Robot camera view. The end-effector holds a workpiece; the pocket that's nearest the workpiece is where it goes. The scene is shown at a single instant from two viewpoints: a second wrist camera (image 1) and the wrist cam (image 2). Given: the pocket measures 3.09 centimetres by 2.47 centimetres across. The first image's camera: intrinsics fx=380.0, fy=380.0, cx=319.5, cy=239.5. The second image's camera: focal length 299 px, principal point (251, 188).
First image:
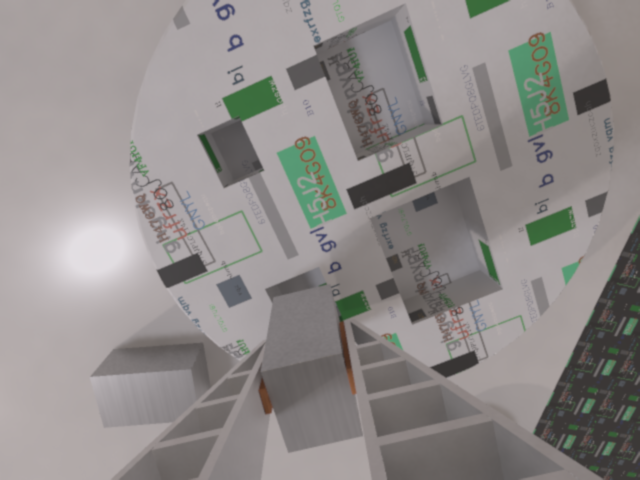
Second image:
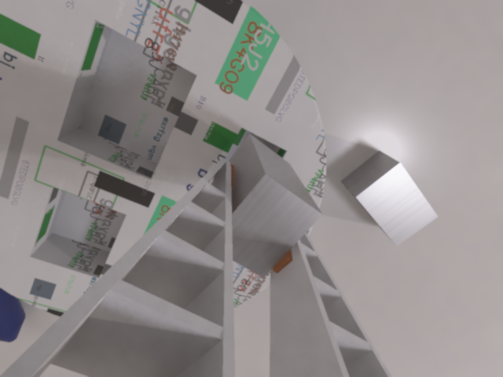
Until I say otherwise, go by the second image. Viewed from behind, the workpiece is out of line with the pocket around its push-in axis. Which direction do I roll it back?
Counterclockwise
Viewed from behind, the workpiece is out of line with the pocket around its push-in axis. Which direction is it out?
Clockwise
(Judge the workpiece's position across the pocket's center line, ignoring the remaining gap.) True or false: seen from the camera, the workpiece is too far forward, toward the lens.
True
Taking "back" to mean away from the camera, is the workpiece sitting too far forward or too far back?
too far forward
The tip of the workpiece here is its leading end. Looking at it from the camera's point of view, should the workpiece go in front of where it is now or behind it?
behind
